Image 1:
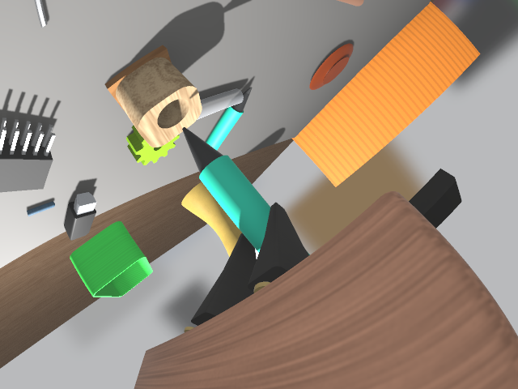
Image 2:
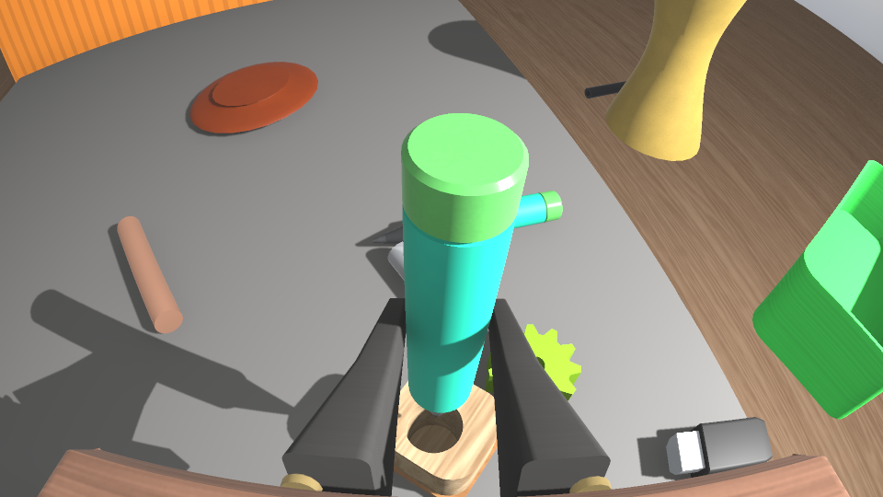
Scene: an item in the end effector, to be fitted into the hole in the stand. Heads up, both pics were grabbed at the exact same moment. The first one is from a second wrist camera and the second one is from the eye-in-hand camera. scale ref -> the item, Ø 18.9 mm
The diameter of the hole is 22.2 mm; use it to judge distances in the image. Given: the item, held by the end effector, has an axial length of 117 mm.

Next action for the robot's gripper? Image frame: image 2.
It's lined up and straight, so guide it straight in.
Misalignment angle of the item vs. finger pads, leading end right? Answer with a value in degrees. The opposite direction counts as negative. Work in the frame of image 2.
-3
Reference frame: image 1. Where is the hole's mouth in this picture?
(173, 114)
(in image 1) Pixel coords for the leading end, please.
(183, 128)
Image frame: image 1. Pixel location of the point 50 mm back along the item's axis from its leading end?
(238, 197)
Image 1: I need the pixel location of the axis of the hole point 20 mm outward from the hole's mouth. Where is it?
(192, 136)
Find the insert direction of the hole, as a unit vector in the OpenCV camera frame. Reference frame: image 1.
[-0.66, -0.75, 0.07]
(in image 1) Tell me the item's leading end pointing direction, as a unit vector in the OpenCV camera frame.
[-0.63, -0.77, 0.08]
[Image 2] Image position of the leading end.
(436, 414)
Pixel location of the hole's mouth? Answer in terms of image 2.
(433, 425)
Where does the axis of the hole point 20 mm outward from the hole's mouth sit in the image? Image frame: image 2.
(433, 407)
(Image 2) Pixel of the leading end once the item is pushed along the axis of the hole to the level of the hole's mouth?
(436, 425)
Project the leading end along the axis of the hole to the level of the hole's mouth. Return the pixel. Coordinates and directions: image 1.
(172, 115)
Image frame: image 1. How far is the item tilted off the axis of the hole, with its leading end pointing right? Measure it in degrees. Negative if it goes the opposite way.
2
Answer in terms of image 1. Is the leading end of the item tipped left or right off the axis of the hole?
Right
